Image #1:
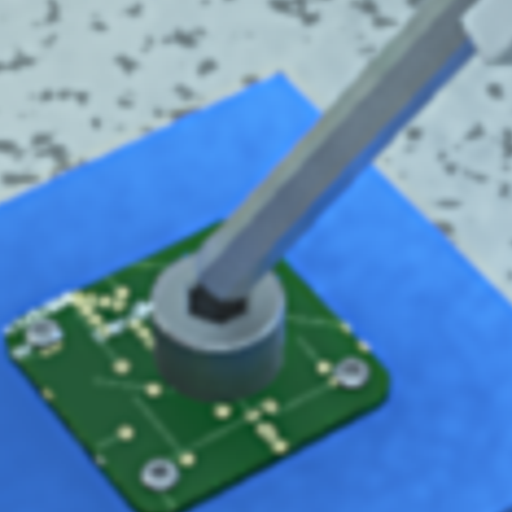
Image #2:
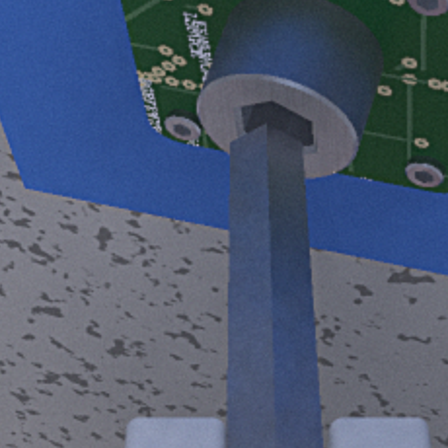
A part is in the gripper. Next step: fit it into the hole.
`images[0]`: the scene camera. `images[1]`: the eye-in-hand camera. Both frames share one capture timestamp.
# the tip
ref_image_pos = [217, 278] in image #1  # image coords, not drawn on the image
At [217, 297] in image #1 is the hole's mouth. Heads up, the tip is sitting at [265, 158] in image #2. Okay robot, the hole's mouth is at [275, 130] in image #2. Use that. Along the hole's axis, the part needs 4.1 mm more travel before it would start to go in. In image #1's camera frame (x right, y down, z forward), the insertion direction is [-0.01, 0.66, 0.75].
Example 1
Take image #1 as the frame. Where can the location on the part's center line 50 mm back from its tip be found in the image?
[420, 59]
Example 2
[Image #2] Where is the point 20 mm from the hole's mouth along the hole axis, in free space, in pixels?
[226, 275]
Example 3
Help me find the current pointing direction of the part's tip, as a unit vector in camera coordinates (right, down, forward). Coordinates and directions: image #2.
[0.00, -0.57, 0.82]
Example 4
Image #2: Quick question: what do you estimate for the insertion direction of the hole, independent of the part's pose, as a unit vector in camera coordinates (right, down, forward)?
[0.28, -0.86, 0.42]
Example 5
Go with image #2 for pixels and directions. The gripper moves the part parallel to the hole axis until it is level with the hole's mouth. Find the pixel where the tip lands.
[275, 130]
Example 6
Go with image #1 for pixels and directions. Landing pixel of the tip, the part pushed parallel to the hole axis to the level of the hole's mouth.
[217, 297]
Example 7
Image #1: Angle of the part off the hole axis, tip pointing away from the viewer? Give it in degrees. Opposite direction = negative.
0
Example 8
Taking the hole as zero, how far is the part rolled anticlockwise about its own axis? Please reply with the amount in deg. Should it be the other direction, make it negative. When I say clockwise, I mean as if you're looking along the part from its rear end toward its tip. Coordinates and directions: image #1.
-1
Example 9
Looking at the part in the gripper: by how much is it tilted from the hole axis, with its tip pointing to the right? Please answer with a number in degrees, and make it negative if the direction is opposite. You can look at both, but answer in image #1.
-33
